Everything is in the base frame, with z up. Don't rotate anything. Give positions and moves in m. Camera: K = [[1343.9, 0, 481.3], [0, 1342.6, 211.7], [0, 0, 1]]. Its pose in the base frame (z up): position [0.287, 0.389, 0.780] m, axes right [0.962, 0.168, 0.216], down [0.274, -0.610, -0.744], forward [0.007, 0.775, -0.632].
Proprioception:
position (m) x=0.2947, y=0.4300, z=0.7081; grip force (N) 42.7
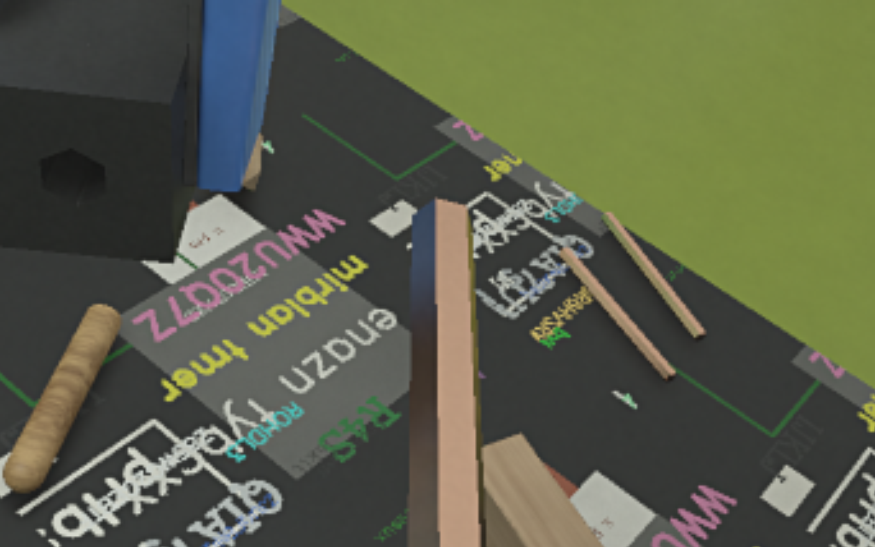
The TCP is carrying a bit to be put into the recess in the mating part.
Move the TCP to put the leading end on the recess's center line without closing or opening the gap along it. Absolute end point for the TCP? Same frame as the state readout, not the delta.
x=0.2636, y=0.4248, z=0.7035
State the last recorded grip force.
42.7 N
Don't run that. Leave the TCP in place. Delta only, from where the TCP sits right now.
x=0.0000, y=0.0000, z=0.0000
